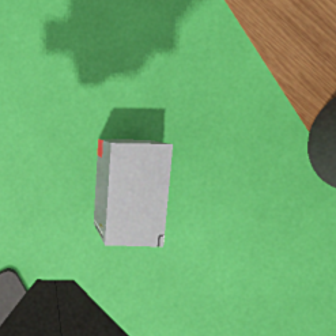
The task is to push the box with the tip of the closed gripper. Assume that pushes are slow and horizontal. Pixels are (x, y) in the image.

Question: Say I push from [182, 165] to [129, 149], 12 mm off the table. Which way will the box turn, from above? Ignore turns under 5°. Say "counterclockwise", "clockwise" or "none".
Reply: counterclockwise
